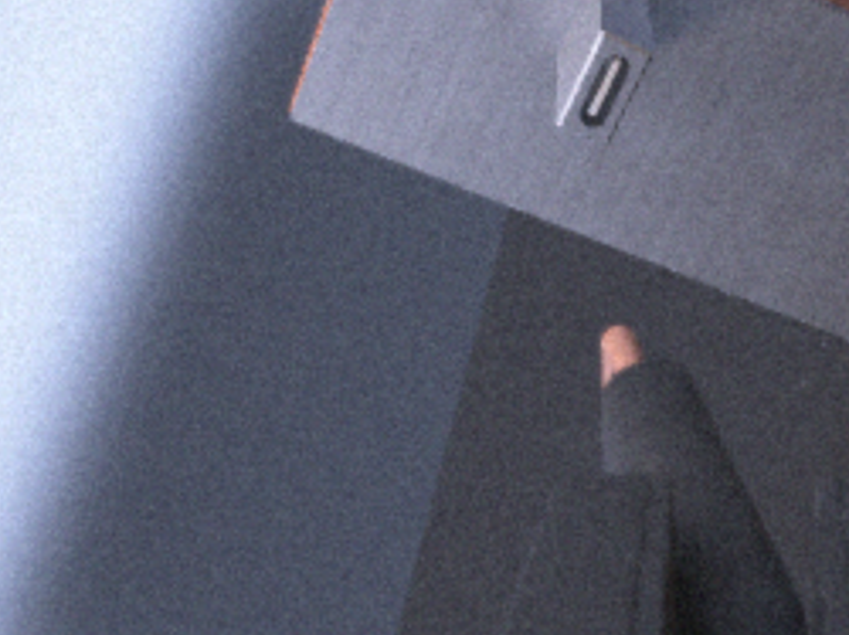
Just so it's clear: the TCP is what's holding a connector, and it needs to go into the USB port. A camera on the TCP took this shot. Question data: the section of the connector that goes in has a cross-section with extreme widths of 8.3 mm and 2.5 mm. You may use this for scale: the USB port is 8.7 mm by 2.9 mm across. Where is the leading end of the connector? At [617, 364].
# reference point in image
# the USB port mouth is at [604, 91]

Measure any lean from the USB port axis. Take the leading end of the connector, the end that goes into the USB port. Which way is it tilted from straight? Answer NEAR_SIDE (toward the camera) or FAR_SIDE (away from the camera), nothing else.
NEAR_SIDE

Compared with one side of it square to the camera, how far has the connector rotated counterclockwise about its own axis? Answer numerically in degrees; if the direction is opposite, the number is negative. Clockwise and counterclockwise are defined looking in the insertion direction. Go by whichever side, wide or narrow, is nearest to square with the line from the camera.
-16

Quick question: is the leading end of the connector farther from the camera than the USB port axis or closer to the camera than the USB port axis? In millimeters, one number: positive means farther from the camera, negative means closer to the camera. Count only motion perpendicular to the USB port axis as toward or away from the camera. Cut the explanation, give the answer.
-0.1

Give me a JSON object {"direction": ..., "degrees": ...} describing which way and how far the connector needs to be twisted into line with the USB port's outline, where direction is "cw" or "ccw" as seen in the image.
{"direction": "cw", "degrees": 27}

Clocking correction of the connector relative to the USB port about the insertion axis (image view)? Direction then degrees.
CW 27 deg

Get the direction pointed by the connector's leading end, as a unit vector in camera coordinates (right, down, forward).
[-0.34, -0.67, 0.66]

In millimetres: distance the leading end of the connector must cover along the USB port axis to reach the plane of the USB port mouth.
50.1 mm

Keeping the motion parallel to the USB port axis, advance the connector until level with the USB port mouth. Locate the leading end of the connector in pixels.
[605, 90]

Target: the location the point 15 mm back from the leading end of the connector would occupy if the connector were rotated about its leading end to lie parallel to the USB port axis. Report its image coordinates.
[623, 488]
